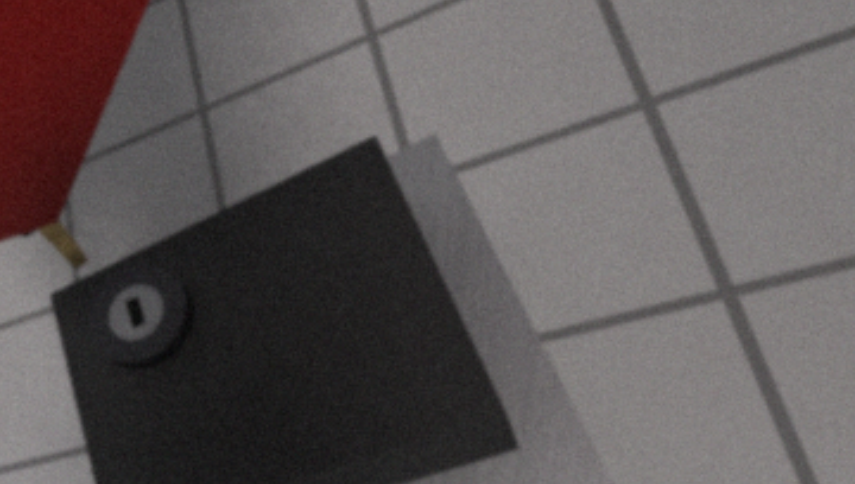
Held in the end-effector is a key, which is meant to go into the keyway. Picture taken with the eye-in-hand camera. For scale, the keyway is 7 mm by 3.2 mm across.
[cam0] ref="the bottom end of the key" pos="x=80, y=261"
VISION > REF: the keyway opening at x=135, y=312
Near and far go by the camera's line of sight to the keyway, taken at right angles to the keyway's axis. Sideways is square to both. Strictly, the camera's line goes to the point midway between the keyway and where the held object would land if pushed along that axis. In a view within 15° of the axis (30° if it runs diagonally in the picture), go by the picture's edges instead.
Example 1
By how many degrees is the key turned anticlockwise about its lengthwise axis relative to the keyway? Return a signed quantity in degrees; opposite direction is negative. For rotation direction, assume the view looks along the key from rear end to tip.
+12

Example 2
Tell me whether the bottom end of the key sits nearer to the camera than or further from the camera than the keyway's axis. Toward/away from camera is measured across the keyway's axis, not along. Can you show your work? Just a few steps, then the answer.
Tip at x=80, y=261, keyway at x=135, y=312
Gap along the axis ≈ 32.1 mm
Pushed straight in, it lands at x=151, y=319
Its miss has a component of 16.3 px nearer to the camera
Scale that way ≈ 4.01 px/mm
Offset = 16.3 / 4.01 = 4.1 mm
So: Nearer

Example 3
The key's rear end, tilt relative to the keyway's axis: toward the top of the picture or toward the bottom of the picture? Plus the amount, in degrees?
Up, 5°
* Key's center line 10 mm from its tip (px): x=59, y=237
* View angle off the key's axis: 34°
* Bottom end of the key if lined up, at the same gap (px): x=63, y=254
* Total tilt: 6°
